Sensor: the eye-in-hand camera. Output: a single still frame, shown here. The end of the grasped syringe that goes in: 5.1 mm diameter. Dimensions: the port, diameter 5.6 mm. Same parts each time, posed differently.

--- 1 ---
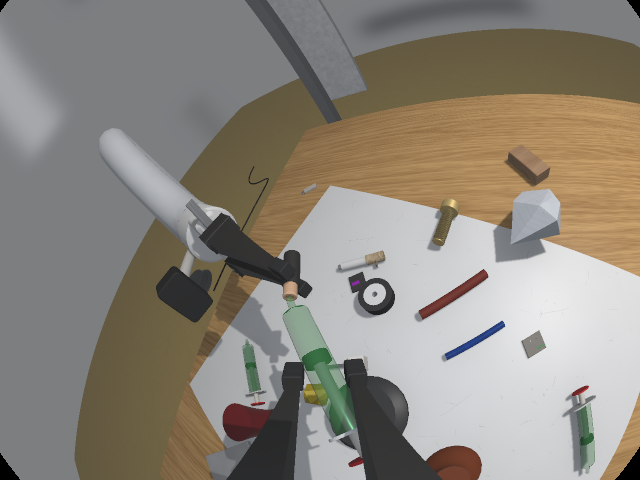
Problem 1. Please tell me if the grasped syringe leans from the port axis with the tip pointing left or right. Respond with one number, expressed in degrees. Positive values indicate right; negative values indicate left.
-22
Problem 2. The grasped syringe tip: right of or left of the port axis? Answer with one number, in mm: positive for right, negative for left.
-0.5
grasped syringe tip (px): (289, 298)
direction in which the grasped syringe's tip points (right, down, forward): [-0.40, -0.59, 0.70]
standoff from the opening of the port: 3.0 mm

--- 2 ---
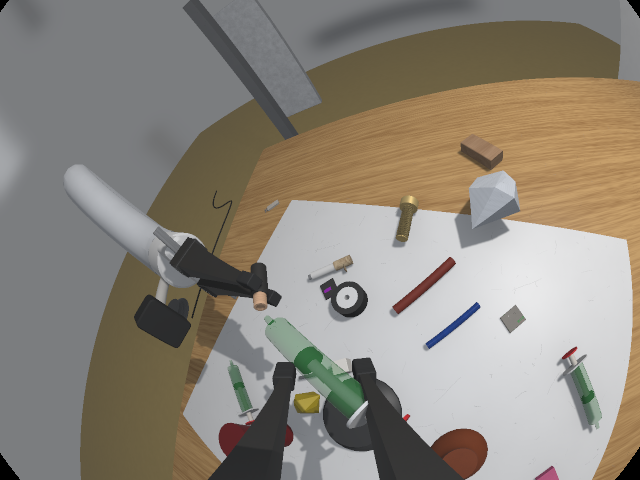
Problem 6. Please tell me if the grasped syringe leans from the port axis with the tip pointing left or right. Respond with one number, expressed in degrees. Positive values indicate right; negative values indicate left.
-26
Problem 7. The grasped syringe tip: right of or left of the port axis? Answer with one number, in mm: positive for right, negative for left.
+3.4
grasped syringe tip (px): (266, 318)
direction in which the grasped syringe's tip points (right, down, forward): [-0.64, -0.29, 0.71]
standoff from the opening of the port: 8.1 mm

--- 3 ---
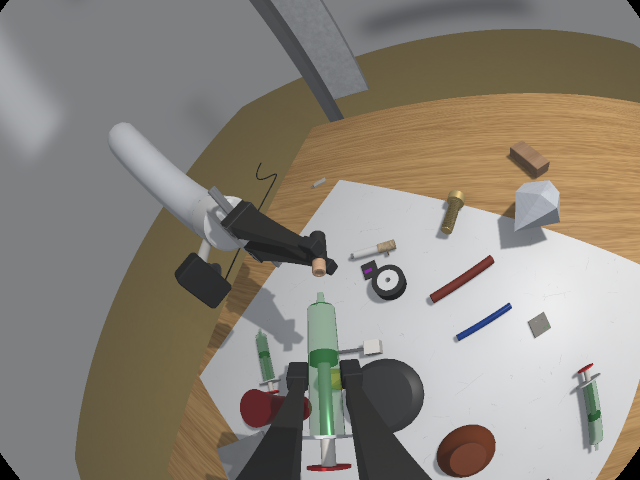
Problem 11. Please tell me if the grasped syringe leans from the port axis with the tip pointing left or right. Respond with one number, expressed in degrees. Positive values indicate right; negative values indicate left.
0
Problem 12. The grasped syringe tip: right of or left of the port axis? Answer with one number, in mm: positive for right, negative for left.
0.0
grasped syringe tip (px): (320, 293)
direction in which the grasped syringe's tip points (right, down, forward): [-0.03, -0.64, 0.76]
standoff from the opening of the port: 16.5 mm

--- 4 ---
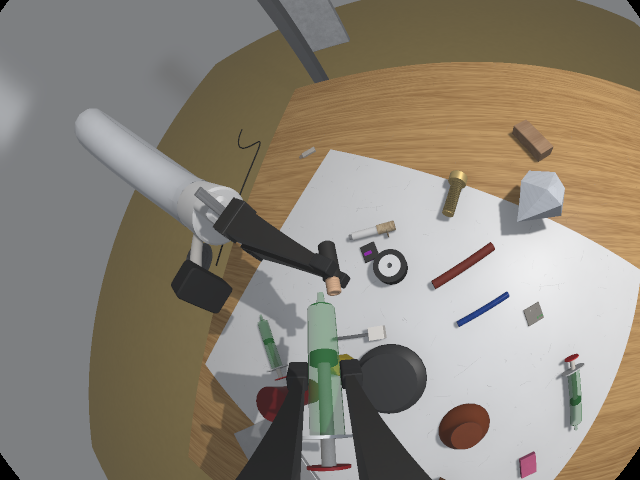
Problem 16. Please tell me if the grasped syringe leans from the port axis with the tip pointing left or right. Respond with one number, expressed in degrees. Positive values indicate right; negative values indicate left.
+4
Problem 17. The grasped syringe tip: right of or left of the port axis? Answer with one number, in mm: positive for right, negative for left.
-8.6
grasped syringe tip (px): (320, 293)
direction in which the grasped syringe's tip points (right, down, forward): [-0.03, -0.64, 0.76]
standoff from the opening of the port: 0.6 mm

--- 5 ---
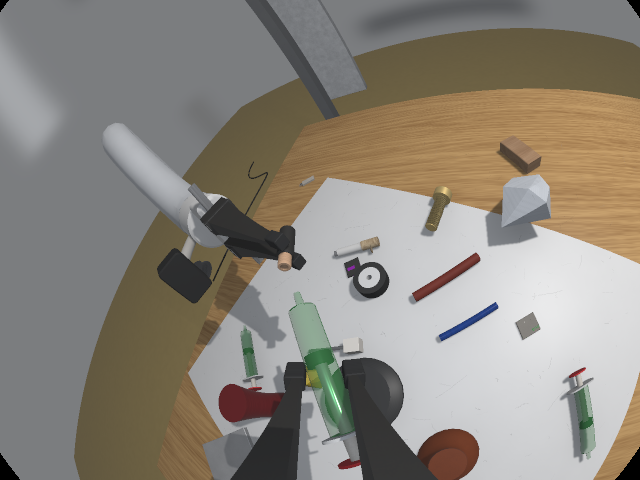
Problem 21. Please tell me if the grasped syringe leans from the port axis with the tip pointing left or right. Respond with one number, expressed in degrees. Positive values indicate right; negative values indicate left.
-17
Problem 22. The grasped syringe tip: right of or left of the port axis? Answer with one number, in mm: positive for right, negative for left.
+8.6
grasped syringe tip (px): (296, 293)
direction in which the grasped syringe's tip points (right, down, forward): [-0.31, -0.68, 0.67]
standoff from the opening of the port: 21.5 mm

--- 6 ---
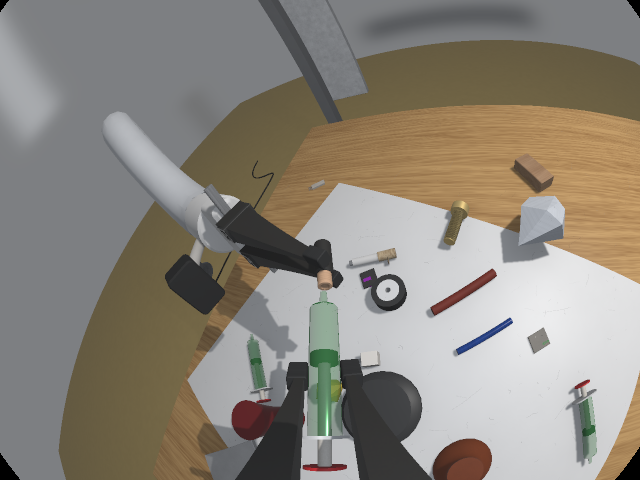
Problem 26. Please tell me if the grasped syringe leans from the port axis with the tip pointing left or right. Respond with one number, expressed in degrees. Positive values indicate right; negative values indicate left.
+2
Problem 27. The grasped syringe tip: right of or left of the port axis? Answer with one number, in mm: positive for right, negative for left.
-1.2
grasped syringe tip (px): (323, 292)
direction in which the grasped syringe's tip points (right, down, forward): [0.00, -0.66, 0.75]
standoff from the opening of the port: 2.6 mm

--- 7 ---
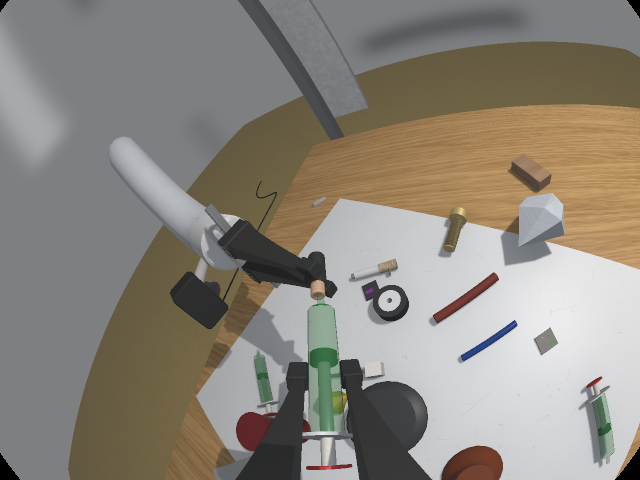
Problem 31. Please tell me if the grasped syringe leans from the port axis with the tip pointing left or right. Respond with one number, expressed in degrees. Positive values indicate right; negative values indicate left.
0
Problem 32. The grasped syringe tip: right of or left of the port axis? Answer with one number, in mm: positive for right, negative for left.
+1.5
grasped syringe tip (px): (320, 296)
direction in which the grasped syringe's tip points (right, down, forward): [-0.03, -0.58, 0.81]
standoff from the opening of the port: 1.1 mm

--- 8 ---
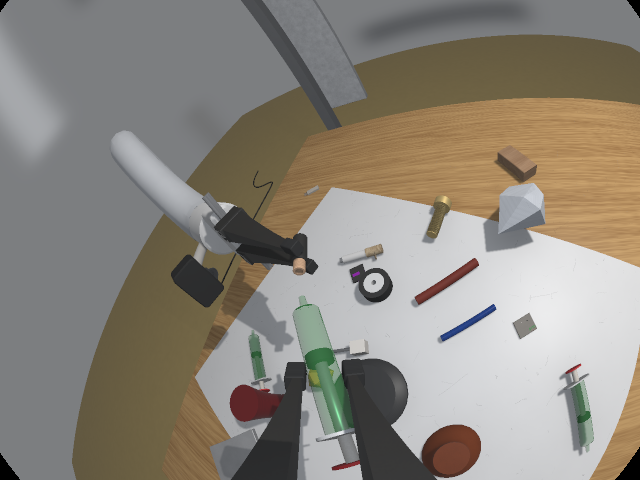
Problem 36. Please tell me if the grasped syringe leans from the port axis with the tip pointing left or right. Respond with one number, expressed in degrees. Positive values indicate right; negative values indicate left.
-13
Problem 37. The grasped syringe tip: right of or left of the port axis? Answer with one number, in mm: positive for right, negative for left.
+2.2
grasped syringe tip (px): (301, 297)
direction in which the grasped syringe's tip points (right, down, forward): [-0.25, -0.59, 0.77]
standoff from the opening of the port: 27.7 mm
